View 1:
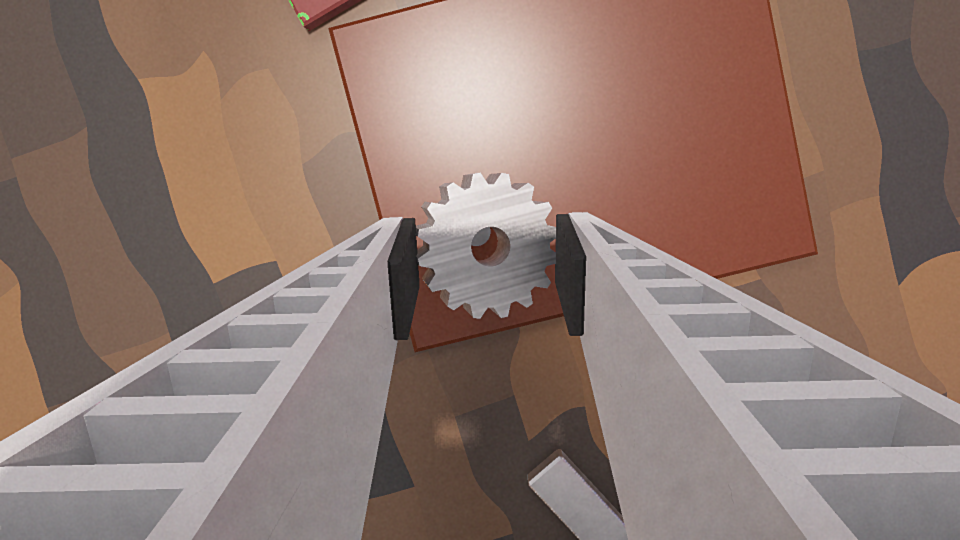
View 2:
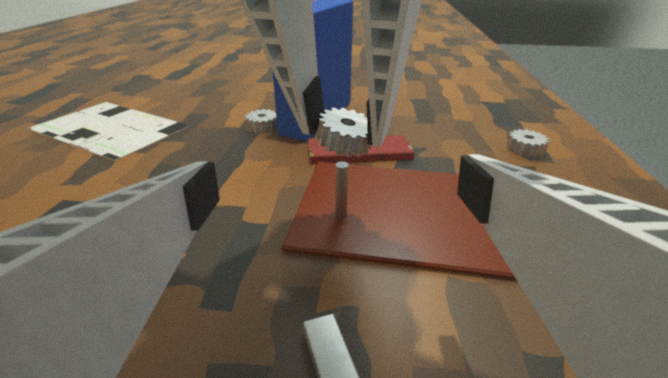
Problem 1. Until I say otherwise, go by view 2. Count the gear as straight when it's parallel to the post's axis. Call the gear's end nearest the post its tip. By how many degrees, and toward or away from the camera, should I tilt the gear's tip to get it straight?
4.7 degrees, toward the camera.
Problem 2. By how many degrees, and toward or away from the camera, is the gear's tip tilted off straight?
4.7 degrees, away from the camera.
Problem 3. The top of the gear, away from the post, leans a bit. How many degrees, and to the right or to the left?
10.7° to the right
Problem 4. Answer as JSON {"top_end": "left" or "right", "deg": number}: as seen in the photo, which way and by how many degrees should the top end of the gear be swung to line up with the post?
{"top_end": "left", "deg": 10.7}
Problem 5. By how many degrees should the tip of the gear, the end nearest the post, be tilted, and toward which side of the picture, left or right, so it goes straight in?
10.7° to the right
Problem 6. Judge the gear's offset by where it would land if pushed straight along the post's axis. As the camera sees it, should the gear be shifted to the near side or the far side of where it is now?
the far side
